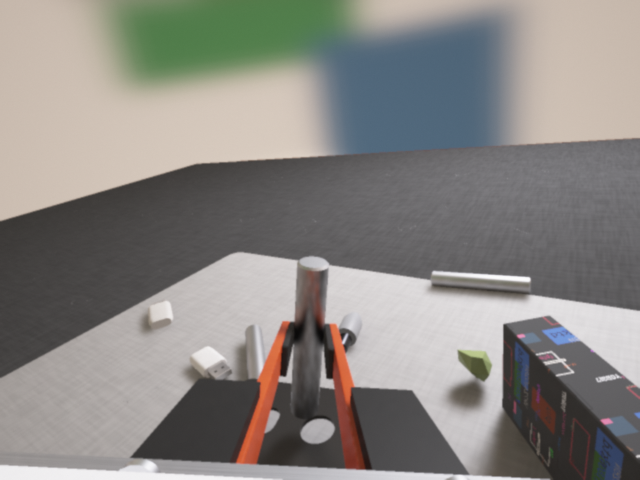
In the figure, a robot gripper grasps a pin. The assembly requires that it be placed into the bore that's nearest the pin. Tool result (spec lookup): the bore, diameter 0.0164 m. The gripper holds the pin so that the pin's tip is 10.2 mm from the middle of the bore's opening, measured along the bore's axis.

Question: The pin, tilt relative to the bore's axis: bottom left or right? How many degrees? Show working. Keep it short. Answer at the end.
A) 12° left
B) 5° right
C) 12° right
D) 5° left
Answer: Bottom at [304, 410]
50 mm back along its center line: [310, 315]
If it were straight, that would be at [284, 317]
The difference has a component of 25.1 px right
At about 2.41 px/mm, that's 25.1 / 2.41 = 10.4 mm
Its top leans asin(10.4 / 50) = 12° that way, so its bottom points left
Answer: A
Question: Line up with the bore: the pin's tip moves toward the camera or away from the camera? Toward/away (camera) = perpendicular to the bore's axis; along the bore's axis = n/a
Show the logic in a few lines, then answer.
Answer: Bottom at [304, 410], bore at [317, 428]
Gap along the axis ≈ 10.2 mm
Pushed straight in, it lands at [308, 427]
Its miss has a component of 4.2 px away from the camera
Scale that way ≈ 1.67 px/mm
Offset = 4.2 / 1.67 = 2.5 mm
Answer: toward
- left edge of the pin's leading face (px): [292, 411]
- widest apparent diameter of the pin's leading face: 24 px
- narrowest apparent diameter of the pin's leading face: 18 px
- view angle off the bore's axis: 45°
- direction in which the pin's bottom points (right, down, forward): [-0.06, 0.94, 0.34]
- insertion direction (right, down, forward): [0.15, 0.93, 0.35]
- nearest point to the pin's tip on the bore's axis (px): [313, 411]
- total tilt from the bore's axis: 12°
